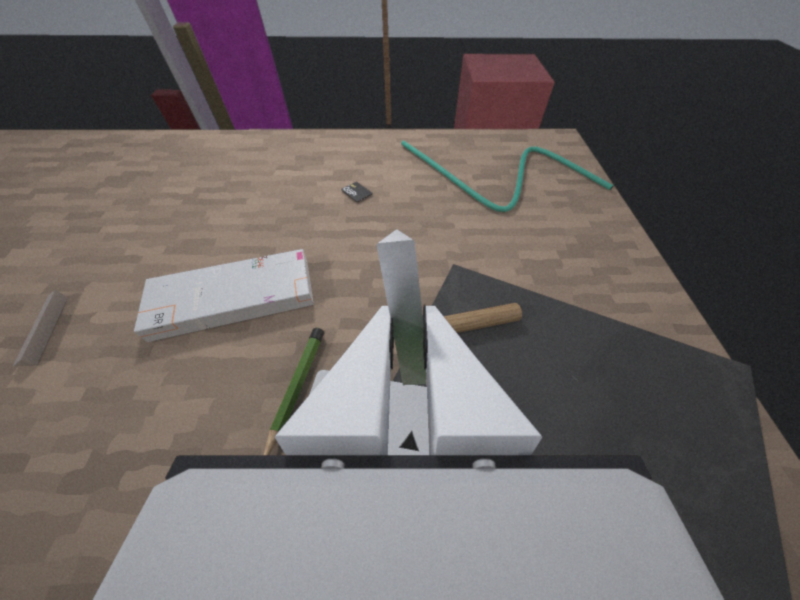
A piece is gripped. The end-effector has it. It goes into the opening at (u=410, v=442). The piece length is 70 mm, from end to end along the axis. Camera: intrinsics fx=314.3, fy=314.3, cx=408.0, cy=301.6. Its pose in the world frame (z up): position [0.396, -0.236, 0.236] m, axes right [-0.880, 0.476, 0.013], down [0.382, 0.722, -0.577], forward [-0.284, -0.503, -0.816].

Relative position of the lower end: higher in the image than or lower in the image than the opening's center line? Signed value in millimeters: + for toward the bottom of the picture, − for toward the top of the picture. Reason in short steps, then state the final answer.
Lower end at [416, 378], opening at [410, 442]
Gap along the axis ≈ 68.7 mm
Pushed straight in, it lands at [412, 419]
Its miss has a component of 23.1 px toward the top of the picture
Scale that way ≈ 1.7 px/mm
Offset = 23.1 / 1.7 = 13.6 mm
So: -13.6
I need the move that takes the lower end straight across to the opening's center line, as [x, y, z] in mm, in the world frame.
[8.1, 11.1, 0.0]
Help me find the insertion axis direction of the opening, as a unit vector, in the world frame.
[0.00, 0.00, -1.00]
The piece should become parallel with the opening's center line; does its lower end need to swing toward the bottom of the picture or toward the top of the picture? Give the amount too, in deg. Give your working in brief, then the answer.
Lower end at [416, 378]
50 mm back along its center line: [403, 287]
If it were straight, that would be at [421, 320]
The difference has a component of 38.6 px toward the top of the picture
At about 2.38 px/mm, that's 38.6 / 2.38 = 16.2 mm
Its top leans asin(16.2 / 50) = 19° that way, so its lower end points toward the bottom of the picture
So: up, 19 deg
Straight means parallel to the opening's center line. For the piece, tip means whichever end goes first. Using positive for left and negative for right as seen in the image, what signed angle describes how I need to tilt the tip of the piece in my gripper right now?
7°
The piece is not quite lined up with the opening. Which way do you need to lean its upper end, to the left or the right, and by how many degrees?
To the right, 7°
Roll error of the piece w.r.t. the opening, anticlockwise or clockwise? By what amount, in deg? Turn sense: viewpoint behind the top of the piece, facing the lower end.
anticlockwise, 10 deg
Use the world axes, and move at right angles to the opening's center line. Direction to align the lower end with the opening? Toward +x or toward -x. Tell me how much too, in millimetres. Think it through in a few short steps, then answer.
Move to the right ≈ -1.9 mm, along [-0.88, 0.48, 0.00]
Move toward the bottom of the picture ≈ 13.6 mm, along [0.48, 0.88, 0.00]
x: -1.9 × -0.88 + 13.6 × 0.48 = 8.2 mm
So: +x, 8.2 mm
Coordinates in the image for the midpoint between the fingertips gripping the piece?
[408, 316]
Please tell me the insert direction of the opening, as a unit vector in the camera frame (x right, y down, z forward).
[-0.01, 0.58, 0.82]
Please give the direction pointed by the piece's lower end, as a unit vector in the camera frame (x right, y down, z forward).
[0.11, 0.81, 0.58]
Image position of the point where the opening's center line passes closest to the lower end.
[412, 409]
